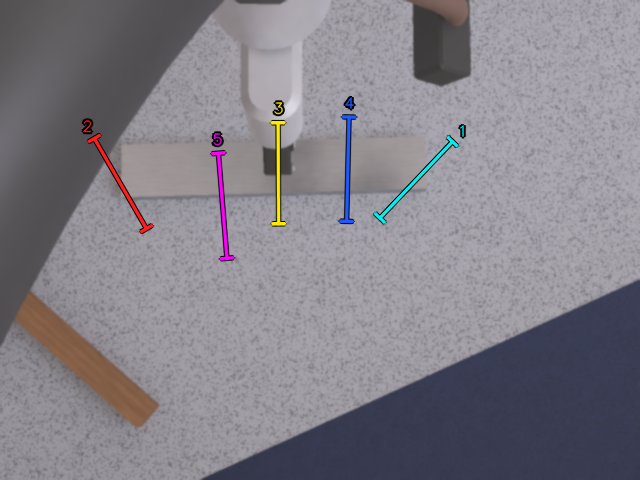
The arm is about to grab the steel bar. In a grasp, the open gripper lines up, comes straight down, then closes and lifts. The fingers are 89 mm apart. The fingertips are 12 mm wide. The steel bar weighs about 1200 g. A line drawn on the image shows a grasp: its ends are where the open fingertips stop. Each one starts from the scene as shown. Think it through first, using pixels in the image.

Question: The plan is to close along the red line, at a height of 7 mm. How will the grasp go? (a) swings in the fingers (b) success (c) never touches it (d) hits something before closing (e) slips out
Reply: Open fingertips: (94, 138) and (146, 228)
Way in: clear.
The fingers overlap it by 7 mm from their tips.
They meet a corner or a slope.
That's too steep for friction to hold.
Answer: e

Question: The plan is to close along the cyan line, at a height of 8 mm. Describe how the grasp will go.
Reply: Open fingertips: (379, 218) and (452, 141)
Way in: clear.
The fingers overlap it by 6 mm from their tips.
They meet a corner or a slope.
That's too steep for friction to hold.
Answer: It slips out as the fingers close.
